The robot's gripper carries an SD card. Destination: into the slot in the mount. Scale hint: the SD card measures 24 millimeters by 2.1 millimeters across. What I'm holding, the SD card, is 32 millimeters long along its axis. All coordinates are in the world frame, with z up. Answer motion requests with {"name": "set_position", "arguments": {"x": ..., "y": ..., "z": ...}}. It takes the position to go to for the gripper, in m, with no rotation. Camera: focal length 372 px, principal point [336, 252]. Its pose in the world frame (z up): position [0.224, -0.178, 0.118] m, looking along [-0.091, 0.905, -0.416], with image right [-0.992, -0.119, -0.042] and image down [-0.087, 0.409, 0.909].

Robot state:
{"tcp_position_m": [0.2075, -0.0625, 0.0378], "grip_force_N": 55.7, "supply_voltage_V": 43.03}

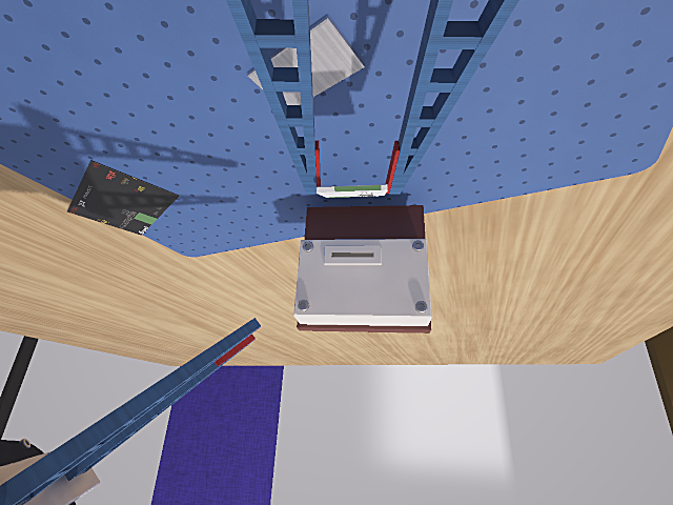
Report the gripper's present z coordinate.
0.0378
